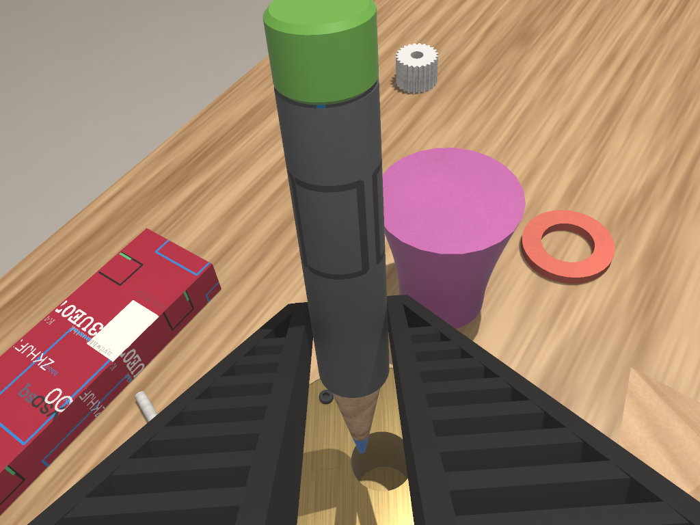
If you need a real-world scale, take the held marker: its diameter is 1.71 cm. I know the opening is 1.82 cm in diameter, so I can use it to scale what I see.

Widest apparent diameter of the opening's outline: 62 px
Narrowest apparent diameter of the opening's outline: 59 px
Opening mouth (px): (382, 460)
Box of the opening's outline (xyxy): [351, 431, 413, 491]
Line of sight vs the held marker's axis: 31°
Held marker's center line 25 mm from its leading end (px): (356, 398)
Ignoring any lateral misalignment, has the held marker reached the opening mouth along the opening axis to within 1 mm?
No
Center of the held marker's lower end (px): (361, 450)
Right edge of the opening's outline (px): (412, 457)
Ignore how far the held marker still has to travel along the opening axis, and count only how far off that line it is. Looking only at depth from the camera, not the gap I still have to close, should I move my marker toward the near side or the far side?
Toward the far side.
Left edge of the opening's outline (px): (351, 463)
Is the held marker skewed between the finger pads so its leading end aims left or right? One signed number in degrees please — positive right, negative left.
0
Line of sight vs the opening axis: 22°
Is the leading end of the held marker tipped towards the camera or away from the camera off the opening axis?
Towards
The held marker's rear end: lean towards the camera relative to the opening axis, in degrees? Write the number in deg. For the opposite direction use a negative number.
-8
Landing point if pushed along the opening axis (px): (363, 465)
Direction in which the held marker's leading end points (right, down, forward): [0.06, 0.73, 0.68]
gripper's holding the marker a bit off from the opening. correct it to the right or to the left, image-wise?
to the right
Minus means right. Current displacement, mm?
5 mm
